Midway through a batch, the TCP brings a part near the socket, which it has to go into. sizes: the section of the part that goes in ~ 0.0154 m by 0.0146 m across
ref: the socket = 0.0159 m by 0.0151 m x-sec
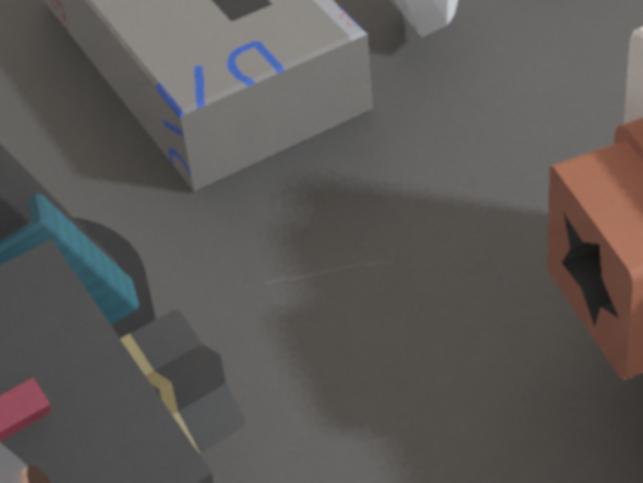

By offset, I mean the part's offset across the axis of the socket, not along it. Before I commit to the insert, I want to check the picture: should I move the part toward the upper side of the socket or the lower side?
Move it toward the lower side in the picture.
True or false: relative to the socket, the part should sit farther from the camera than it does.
True
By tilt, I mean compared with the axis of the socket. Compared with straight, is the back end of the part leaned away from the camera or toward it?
Toward the camera
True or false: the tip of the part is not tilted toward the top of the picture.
False
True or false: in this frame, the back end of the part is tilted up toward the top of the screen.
False
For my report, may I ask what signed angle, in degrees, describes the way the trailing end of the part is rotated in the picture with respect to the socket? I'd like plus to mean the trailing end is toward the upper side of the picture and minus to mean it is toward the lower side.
-10°
